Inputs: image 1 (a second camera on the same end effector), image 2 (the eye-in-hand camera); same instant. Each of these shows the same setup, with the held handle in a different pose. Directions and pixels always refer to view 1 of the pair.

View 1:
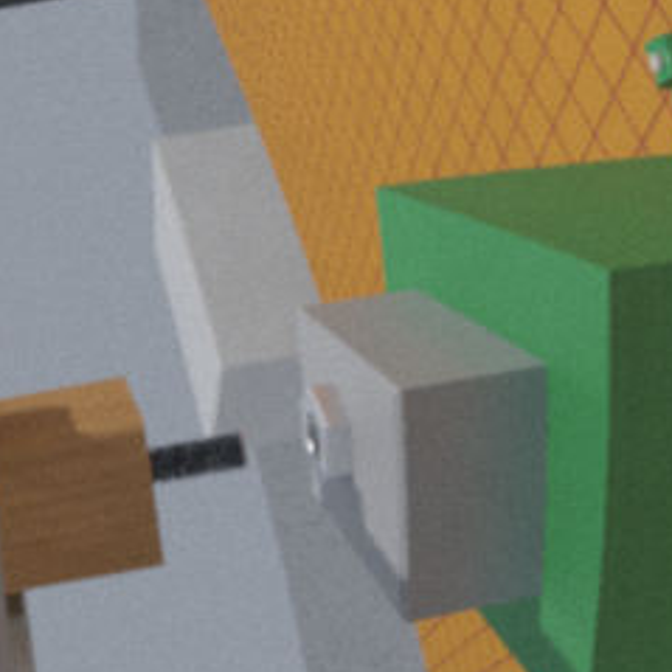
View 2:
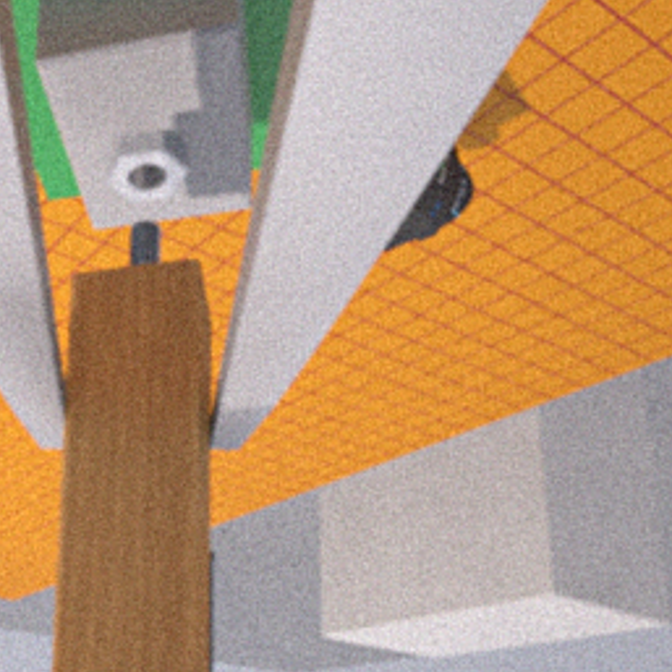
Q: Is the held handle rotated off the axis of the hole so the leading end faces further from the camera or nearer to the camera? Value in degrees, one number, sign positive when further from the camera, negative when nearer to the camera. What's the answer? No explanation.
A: 0.0

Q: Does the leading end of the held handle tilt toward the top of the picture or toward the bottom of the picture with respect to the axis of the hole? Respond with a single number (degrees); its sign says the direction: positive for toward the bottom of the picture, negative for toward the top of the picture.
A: 0.0

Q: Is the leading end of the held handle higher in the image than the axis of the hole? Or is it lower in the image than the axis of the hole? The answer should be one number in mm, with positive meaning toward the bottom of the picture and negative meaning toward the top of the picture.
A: 0.0
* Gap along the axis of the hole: 11.0 mm

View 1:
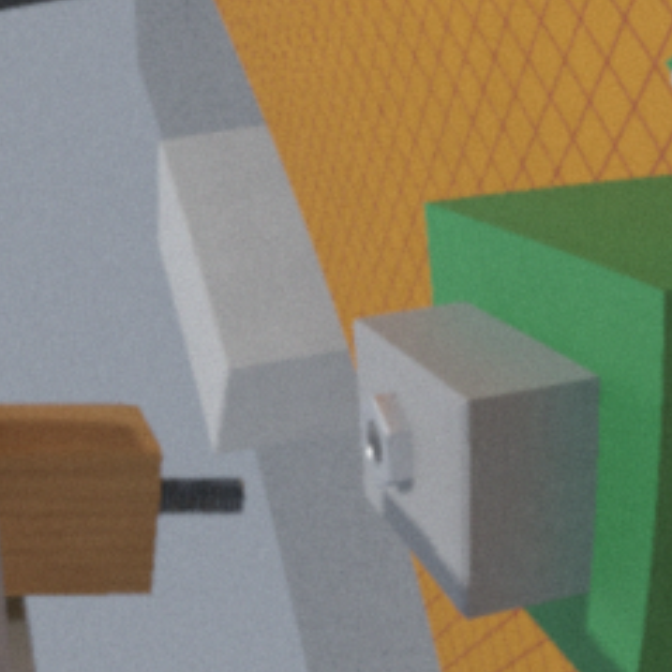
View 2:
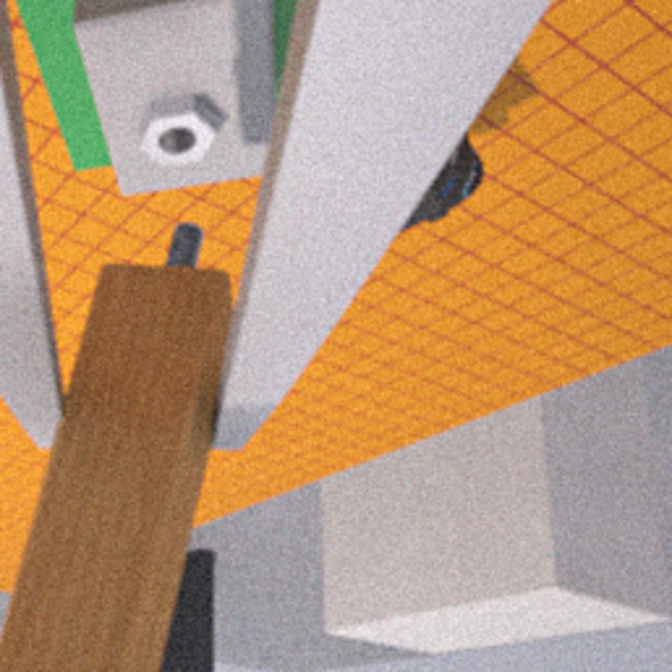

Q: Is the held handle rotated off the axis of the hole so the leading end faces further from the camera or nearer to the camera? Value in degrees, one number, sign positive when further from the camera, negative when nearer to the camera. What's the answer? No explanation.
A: 6.3

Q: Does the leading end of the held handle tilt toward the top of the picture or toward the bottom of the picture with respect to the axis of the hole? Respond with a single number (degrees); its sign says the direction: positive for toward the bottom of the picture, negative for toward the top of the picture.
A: 9.9

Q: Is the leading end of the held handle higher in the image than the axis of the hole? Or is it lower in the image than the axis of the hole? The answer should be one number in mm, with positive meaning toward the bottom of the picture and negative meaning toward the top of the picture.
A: 4.2
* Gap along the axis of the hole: 23.1 mm

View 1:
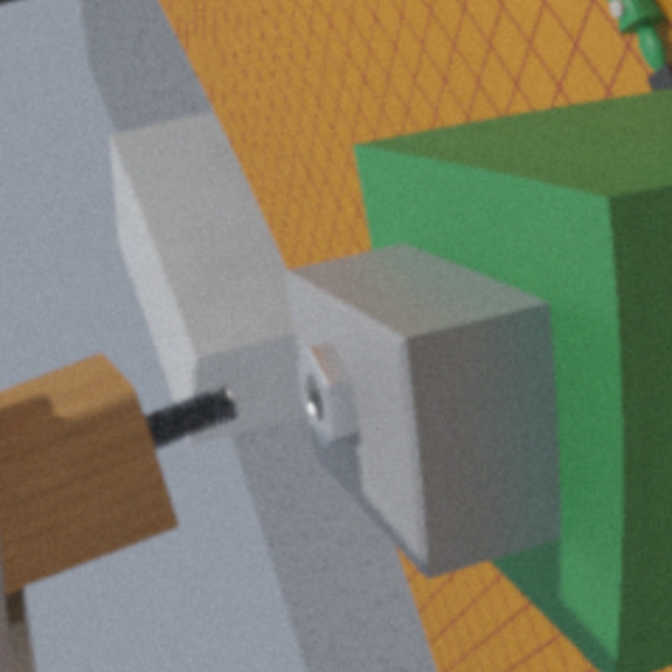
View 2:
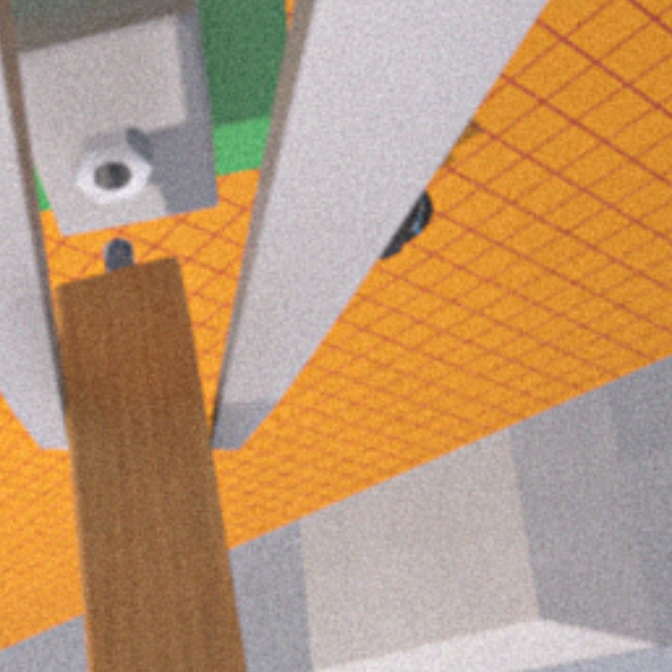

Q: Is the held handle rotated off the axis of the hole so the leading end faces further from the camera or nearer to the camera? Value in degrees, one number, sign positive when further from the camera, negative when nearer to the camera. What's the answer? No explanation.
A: 1.9

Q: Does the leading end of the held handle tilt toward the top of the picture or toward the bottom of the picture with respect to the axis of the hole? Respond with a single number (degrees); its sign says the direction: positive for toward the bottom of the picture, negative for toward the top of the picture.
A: -6.4

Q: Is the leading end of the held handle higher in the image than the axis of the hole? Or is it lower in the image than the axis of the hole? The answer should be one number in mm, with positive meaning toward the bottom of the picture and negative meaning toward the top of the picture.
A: -2.7
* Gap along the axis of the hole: 11.1 mm

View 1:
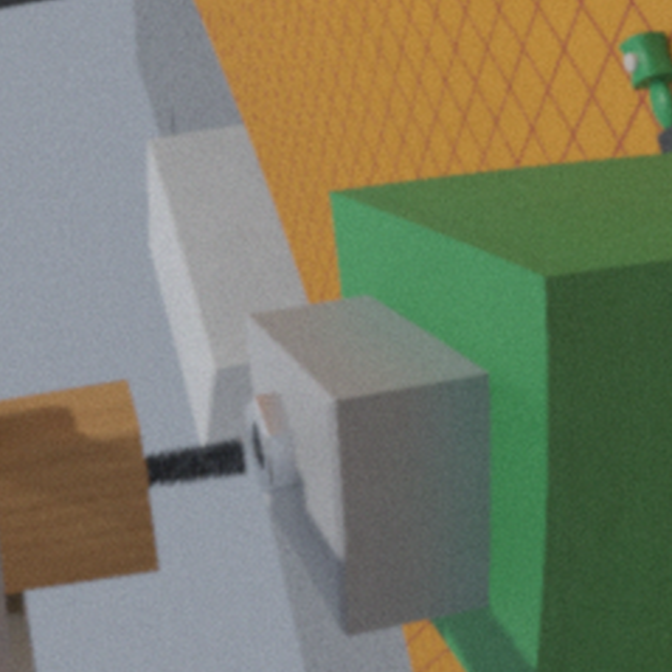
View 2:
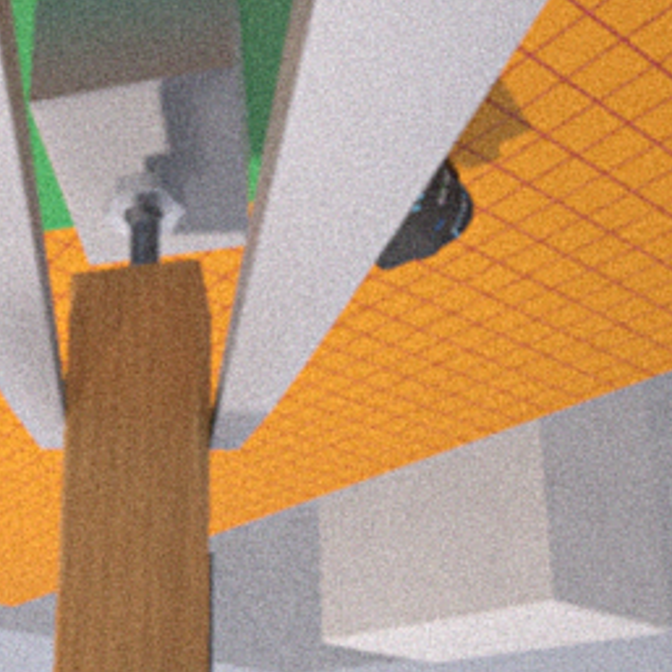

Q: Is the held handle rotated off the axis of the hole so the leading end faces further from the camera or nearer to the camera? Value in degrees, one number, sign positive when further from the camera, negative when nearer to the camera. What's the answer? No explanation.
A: -2.2

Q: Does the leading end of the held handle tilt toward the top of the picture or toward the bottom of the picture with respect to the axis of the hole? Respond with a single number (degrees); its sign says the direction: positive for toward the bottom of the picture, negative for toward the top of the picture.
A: 1.4

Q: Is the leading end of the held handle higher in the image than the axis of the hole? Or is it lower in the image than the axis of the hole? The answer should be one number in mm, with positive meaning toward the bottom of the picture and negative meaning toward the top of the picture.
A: 1.1
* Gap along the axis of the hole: 2.4 mm
